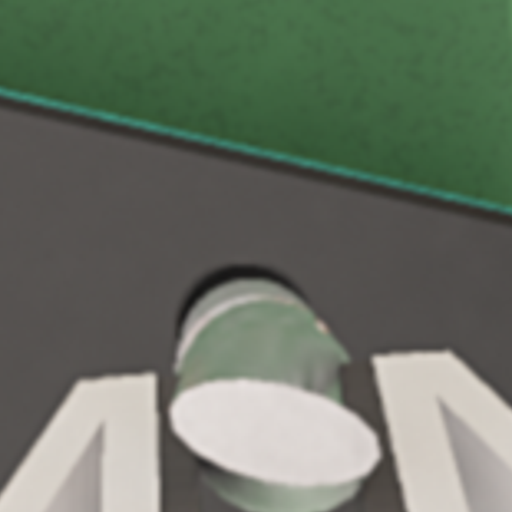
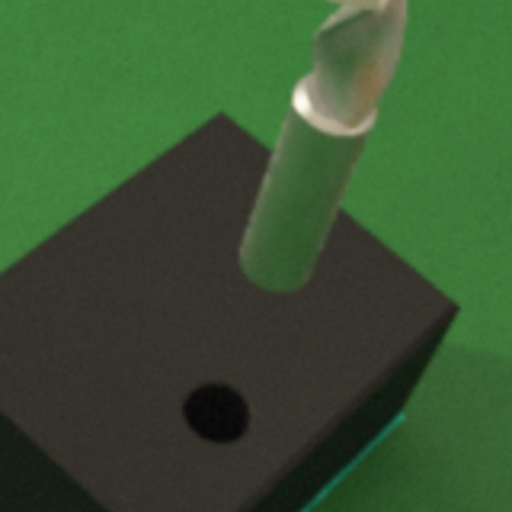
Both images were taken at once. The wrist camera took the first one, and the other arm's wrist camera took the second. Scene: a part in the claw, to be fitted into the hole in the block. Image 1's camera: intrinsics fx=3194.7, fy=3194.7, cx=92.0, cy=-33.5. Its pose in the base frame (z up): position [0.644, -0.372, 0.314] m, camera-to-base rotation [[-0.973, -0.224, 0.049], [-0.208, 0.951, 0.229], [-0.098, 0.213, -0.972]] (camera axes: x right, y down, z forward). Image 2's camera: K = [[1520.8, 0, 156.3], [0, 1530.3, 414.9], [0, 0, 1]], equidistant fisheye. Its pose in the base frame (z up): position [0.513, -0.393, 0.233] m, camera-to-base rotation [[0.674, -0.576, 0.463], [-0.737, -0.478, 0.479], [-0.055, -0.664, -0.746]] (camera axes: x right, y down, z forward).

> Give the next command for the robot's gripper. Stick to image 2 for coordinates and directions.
It's lined up and straight, so guide it straight in.
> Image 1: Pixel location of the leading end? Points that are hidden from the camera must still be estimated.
[250, 351]
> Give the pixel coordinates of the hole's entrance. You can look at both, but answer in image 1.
[244, 327]
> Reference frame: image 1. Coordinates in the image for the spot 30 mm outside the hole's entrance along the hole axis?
[248, 344]
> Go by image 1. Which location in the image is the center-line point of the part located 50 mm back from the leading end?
[263, 393]
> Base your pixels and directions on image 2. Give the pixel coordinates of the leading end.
[274, 265]
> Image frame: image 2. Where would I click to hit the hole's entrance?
[218, 411]
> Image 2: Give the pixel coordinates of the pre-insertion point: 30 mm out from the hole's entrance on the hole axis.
[256, 310]
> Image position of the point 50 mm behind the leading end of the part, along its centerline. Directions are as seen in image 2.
[366, 21]
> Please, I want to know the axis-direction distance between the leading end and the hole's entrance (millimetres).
41.7 mm
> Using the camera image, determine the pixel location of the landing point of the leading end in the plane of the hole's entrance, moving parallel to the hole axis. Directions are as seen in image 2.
[218, 411]
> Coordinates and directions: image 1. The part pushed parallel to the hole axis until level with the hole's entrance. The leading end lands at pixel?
[243, 326]
